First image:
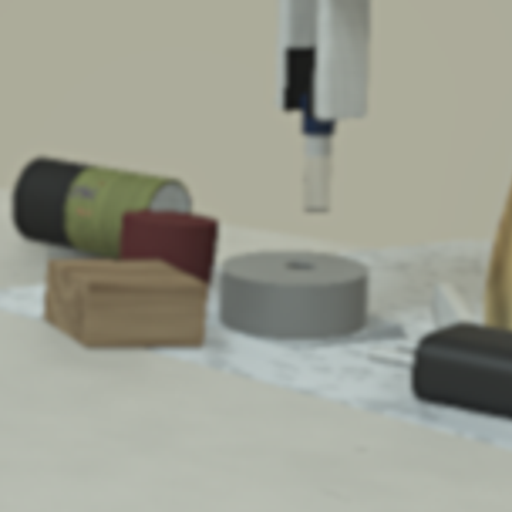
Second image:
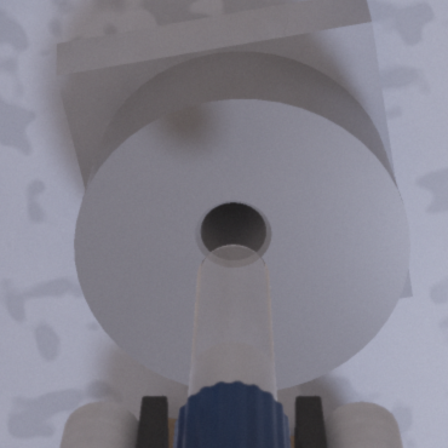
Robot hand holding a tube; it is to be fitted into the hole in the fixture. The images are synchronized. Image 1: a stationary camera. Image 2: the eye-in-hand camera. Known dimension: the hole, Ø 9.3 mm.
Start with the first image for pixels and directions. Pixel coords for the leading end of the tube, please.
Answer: (316, 210)
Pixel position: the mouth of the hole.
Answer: (300, 265)
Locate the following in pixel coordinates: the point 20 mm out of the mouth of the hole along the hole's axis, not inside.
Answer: (302, 204)
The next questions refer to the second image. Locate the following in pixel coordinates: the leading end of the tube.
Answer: (233, 273)
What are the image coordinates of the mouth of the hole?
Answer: (233, 234)
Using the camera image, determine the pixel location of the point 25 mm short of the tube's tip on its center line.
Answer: (232, 429)
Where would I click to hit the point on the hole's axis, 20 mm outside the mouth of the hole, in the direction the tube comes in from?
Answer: (233, 326)
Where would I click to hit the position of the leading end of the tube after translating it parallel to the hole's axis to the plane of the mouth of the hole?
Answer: (233, 198)
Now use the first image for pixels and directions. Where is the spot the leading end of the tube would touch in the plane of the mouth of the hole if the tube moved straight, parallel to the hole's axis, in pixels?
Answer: (314, 263)
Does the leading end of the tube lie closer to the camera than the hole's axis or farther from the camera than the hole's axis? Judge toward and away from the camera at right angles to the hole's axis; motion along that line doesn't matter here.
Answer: farther
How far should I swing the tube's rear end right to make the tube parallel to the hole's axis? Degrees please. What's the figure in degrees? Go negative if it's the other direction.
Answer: 0
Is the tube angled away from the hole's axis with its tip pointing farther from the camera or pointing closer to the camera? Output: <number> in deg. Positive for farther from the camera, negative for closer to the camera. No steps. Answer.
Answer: 0
